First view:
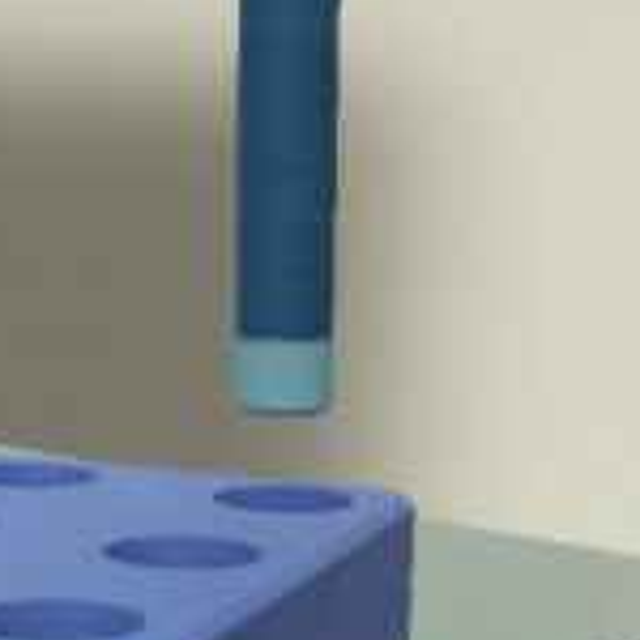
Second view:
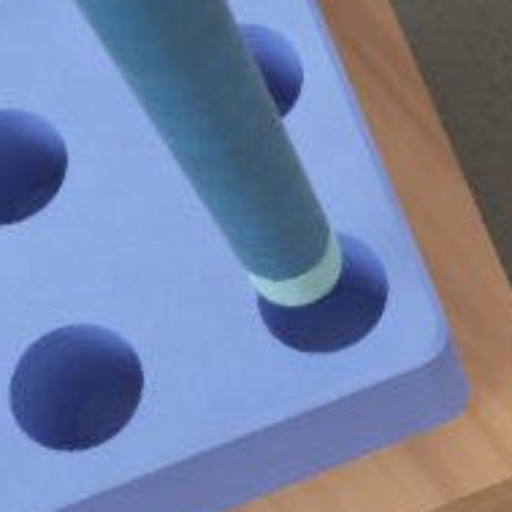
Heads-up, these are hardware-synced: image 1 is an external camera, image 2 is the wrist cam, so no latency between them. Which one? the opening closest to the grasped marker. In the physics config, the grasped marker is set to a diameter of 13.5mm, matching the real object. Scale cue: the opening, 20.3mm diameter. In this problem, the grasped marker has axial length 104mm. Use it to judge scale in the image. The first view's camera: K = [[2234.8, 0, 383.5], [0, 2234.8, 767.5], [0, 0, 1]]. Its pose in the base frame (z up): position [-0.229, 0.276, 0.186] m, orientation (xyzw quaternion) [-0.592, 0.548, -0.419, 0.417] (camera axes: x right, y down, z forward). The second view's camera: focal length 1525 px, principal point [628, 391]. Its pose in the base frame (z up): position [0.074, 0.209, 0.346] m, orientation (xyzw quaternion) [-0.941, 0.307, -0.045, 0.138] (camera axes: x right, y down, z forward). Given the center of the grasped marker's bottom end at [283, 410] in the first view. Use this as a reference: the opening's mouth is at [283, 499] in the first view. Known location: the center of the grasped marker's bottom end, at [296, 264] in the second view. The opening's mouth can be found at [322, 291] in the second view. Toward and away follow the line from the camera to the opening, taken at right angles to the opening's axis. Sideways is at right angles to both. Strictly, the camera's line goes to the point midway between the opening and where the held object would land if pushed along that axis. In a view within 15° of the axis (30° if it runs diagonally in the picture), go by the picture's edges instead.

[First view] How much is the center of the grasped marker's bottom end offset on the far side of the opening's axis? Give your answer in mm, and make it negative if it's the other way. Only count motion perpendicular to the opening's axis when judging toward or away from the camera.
-1.3
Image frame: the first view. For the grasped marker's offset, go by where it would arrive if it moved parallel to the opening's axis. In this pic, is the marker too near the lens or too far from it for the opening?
Too near
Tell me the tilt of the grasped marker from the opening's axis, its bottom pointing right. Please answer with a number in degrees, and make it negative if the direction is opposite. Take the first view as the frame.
1
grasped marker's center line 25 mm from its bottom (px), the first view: [286, 226]
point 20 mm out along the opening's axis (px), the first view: [287, 357]
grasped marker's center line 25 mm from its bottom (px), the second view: [257, 191]
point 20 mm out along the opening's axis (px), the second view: [295, 242]
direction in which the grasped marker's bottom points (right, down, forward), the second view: [0.00, 0.30, 0.95]
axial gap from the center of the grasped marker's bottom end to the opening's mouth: 12.8 mm
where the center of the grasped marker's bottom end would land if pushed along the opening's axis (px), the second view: [314, 295]
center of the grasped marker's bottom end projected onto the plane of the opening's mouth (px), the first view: [281, 500]
